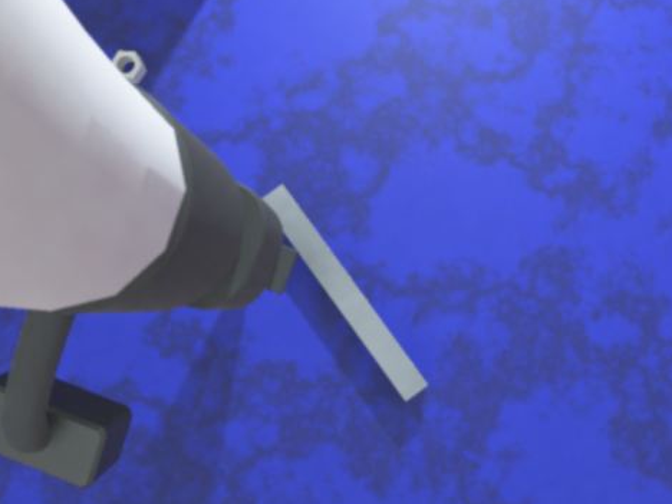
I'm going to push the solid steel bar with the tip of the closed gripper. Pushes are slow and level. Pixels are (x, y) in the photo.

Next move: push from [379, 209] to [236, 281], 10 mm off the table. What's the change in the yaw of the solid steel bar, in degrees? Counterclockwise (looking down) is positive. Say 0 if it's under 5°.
40
